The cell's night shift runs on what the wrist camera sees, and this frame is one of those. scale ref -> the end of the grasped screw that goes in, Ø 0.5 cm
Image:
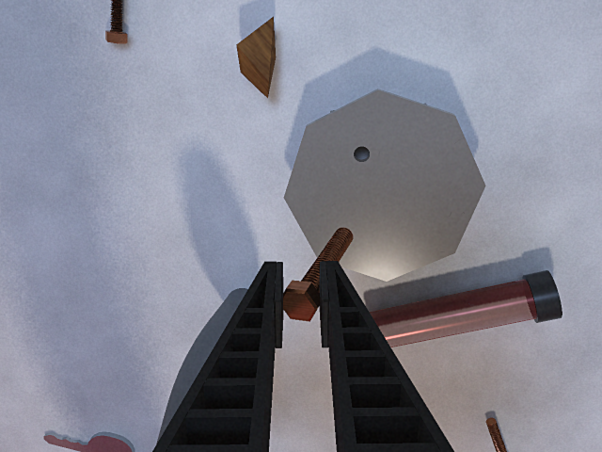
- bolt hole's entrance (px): (361, 154)
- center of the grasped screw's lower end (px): (344, 235)
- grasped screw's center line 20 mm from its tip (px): (318, 275)
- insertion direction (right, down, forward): [0.10, -0.37, 0.92]
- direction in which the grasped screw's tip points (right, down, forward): [0.36, -0.44, 0.82]
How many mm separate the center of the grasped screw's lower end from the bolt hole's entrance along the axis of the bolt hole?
Can't tell exactly from nearly end-on: probably 63 to 87 mm. A look from the side would help.
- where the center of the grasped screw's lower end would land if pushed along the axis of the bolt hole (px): (349, 157)
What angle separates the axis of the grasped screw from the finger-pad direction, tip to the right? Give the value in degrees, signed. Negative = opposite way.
21
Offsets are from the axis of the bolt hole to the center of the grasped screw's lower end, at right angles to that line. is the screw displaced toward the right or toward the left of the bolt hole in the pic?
toward the left
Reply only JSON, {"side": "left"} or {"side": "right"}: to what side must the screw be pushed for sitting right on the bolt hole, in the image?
{"side": "right"}
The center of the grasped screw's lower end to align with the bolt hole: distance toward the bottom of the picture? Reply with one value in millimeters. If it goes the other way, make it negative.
-1.3
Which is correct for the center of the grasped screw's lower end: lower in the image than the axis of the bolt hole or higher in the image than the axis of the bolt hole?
lower
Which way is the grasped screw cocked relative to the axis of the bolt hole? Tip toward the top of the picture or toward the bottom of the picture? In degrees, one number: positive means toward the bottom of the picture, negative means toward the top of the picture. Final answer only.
-6
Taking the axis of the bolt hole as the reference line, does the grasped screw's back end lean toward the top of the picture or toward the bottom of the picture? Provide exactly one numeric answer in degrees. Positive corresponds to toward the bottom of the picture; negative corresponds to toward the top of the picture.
6
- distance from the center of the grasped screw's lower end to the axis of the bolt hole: 4.7 mm
